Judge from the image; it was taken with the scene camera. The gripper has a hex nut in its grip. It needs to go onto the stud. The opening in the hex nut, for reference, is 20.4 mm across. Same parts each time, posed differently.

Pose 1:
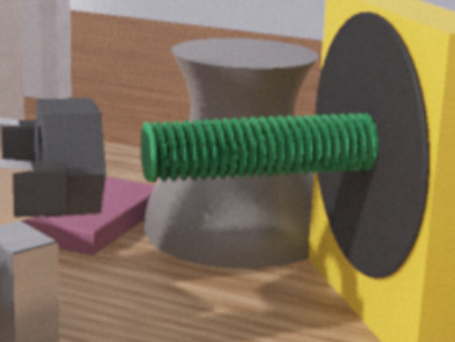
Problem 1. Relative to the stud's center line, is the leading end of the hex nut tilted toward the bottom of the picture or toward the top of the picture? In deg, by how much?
0.0°

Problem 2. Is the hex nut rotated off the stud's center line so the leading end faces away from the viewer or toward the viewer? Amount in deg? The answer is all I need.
0.0°

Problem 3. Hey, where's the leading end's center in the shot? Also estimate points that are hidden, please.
[96, 154]

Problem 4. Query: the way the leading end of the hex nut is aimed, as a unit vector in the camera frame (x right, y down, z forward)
[0.94, -0.05, 0.33]

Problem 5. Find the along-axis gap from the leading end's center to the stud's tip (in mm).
15 mm

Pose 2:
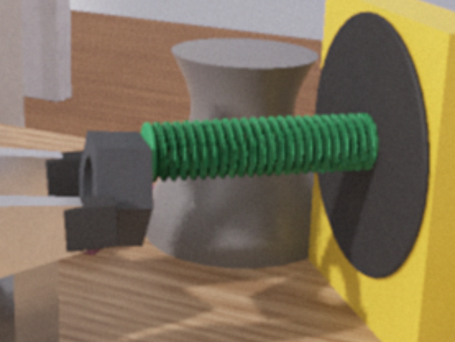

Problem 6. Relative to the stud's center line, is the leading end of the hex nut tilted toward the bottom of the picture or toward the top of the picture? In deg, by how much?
Down, 3.9°

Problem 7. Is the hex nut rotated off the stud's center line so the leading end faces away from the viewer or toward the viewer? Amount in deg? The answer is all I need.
Away, 1.3°

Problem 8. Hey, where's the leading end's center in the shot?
[141, 188]

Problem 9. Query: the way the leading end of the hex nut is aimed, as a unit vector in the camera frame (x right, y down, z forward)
[0.94, 0.02, 0.35]

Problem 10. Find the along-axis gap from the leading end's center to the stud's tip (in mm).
1 mm

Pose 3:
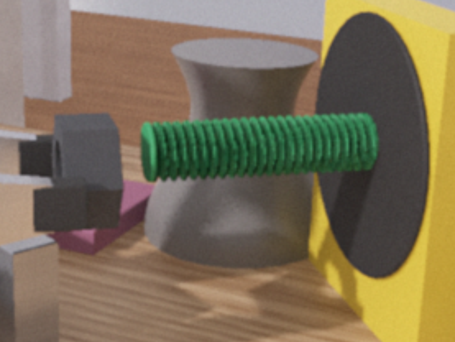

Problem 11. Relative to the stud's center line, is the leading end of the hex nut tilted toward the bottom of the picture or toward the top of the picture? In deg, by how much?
0.0°

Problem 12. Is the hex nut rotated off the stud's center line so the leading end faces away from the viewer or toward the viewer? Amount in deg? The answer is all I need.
0.0°

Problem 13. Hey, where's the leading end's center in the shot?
[113, 169]

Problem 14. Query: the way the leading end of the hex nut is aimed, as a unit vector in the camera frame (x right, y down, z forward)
[0.94, -0.05, 0.33]

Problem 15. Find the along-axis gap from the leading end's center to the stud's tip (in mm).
10 mm

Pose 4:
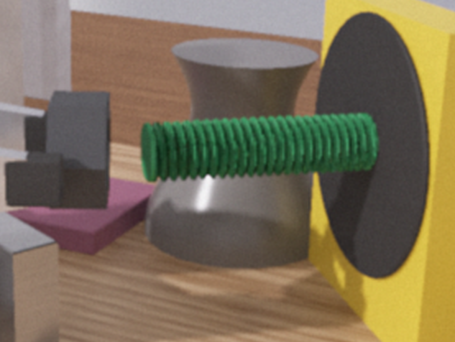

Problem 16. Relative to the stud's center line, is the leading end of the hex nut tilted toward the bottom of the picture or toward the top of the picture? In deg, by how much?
Down, 3.5°

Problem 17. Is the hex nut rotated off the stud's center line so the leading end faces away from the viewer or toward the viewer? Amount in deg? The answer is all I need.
Toward, 11.2°

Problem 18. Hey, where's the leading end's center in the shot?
[108, 149]

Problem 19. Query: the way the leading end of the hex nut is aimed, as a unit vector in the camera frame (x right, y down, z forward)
[0.99, 0.01, 0.14]

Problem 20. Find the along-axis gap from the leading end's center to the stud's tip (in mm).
12 mm

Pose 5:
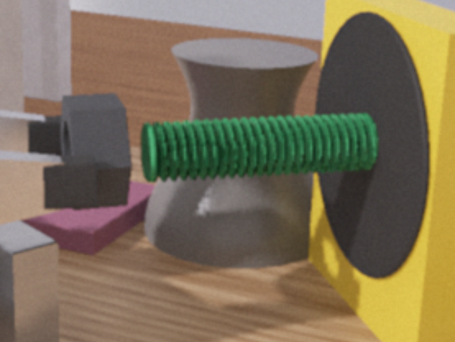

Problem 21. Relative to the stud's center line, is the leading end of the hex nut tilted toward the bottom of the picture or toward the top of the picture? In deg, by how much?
Up, 1.3°

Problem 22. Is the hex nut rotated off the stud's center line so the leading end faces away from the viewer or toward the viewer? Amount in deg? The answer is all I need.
Toward, 0.5°

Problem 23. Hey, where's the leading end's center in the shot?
[121, 148]

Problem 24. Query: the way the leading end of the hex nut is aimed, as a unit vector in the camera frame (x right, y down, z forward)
[0.95, -0.07, 0.32]

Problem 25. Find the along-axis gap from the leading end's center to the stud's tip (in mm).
7 mm
